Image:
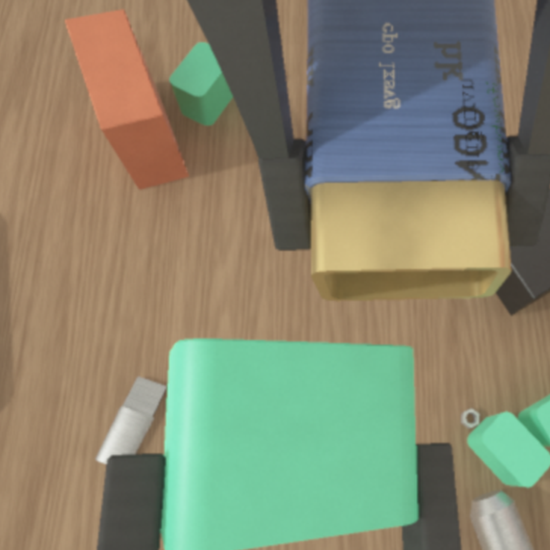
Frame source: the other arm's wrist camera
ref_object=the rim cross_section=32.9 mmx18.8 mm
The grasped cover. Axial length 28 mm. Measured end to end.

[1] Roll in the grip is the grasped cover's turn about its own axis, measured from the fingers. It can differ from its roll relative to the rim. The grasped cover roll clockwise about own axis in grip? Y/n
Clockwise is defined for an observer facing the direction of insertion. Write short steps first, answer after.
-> Across its leading end, its midline runs from (172, 346) to (392, 352)
Square in the fingers, that would run from (172, 347) to (395, 351)
So it's rolled about 4° clockwise
=> yes

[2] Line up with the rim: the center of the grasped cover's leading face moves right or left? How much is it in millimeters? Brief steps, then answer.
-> Leading end at (293, 349), rim at (409, 285)
Gap along the axis ≈ 11.2 mm
Pushed straight on, it lands at (294, 286)
Its miss has a component of 114.9 px left
Scale that way ≈ 5.71 px/mm
Offset = 114.9 / 5.71 = 20.1 mm
=> right, 20.1 mm

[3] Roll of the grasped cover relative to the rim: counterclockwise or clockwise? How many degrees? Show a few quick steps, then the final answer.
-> Across its leading end, its midline runs from (172, 346) to (392, 352)
Matched to the rim, that would run from (181, 351) to (404, 347)
So it's rolled about 26° clockwise
=> clockwise, 26°

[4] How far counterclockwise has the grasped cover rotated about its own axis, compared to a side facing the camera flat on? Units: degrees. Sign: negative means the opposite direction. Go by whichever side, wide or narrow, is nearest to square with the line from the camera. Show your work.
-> Across its leading end, its midline runs from (172, 346) to (392, 352)
Square to the camera, that would run from (175, 349) to (402, 349)
So it's rolled about 16° clockwise
=> -16

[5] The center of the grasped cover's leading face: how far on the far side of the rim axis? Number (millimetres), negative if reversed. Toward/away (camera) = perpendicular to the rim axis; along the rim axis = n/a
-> -0.2

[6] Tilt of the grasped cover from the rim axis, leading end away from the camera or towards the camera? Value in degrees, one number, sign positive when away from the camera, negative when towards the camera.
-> -4

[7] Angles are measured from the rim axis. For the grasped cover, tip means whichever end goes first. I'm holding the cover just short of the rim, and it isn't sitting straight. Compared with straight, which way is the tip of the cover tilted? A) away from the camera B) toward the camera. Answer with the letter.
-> B

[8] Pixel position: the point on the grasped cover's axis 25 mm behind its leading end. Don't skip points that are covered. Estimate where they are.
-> (291, 504)

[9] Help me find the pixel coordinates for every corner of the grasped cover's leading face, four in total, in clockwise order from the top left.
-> (178, 336), (424, 345), (367, 357), (168, 353)

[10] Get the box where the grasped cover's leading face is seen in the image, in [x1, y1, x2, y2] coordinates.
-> [168, 336, 424, 357]

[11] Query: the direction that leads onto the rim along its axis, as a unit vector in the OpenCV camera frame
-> [-0.03, -0.97, 0.22]

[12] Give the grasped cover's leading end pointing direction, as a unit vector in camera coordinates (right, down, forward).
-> [-0.02, -0.99, 0.16]
